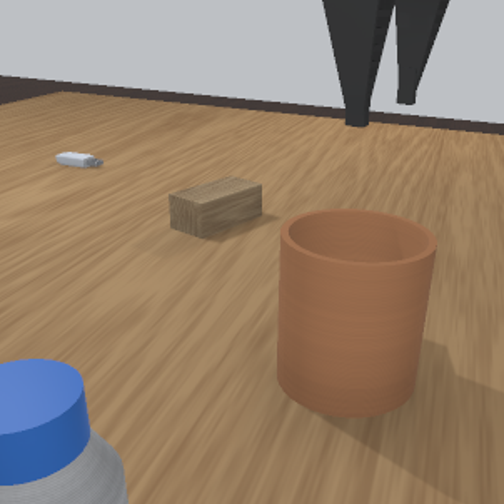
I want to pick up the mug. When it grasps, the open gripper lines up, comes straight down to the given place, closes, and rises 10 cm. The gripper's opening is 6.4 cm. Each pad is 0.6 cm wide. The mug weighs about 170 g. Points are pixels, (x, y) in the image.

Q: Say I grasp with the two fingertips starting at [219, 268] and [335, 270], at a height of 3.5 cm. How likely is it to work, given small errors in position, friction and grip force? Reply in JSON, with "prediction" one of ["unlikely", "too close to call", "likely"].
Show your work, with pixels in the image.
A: Way in: a finger hits the mug at [349, 224].
Answer: {"prediction": "unlikely"}
